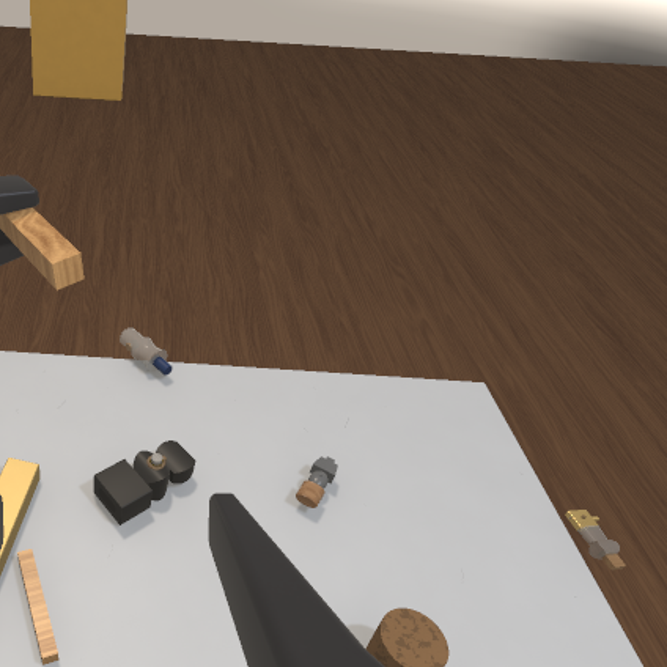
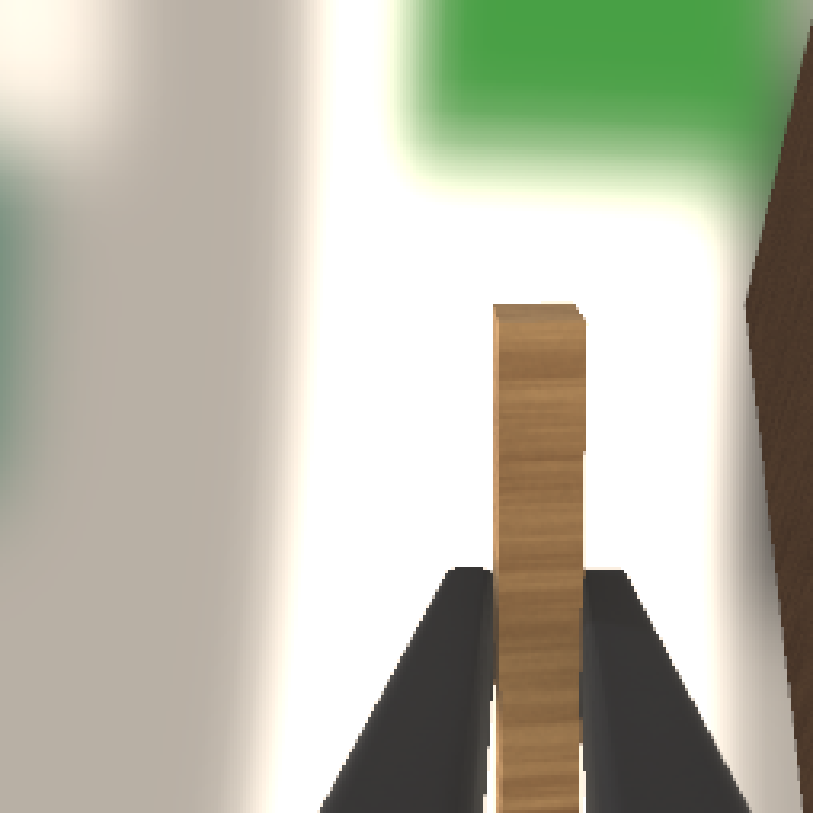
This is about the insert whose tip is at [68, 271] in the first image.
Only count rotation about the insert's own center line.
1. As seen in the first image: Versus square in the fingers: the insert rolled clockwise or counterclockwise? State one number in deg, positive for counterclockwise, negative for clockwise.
6
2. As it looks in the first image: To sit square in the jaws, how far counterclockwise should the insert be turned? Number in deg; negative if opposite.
-6
